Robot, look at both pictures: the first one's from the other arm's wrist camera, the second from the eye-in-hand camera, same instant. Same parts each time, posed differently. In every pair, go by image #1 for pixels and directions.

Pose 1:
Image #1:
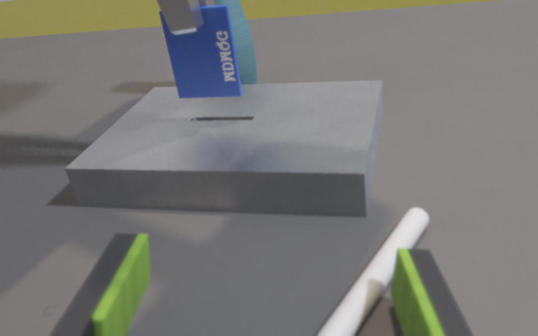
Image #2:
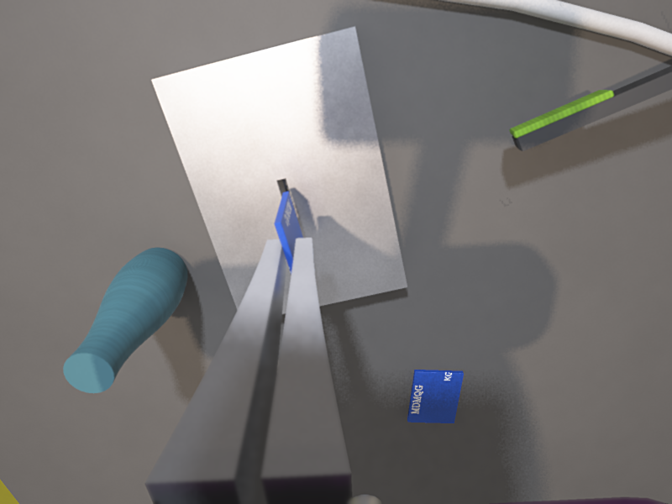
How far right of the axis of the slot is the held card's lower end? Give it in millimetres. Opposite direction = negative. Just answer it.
-2.4

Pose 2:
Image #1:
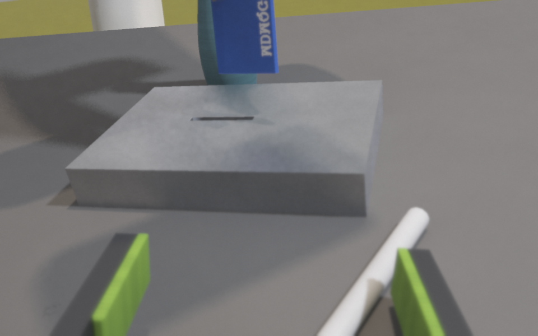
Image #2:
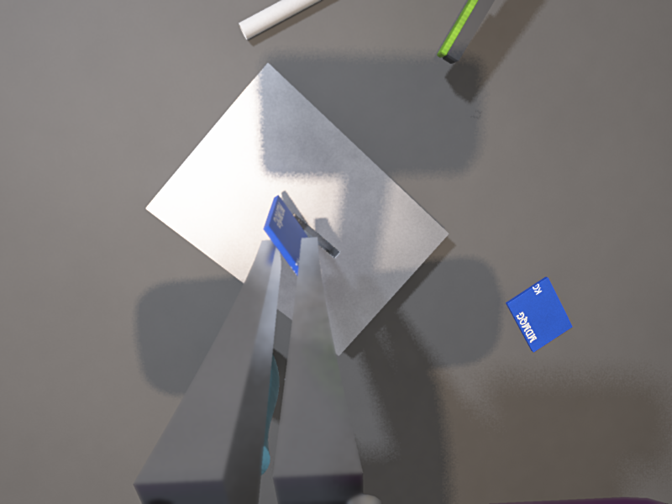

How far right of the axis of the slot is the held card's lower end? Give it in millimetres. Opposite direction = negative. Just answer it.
+12.3

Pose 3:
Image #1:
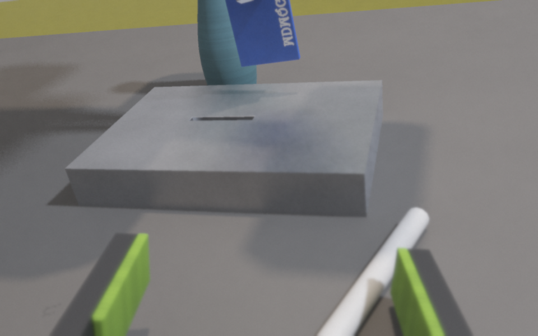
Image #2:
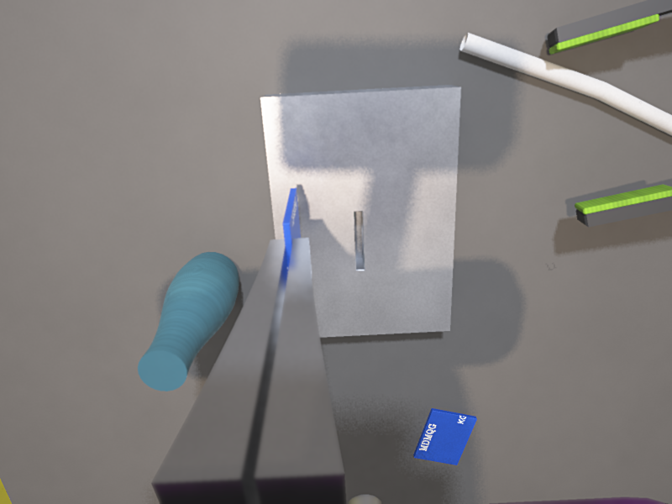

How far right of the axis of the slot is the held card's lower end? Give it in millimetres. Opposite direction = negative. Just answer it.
+22.1
